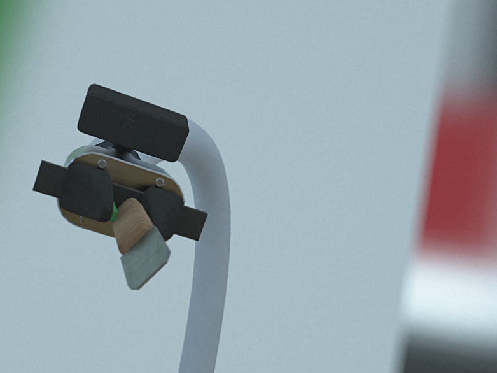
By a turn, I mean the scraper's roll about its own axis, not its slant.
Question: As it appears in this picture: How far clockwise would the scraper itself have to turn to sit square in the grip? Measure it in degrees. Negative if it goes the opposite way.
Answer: -28.0
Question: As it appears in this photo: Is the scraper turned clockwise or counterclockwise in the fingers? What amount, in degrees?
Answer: 28.0° clockwise
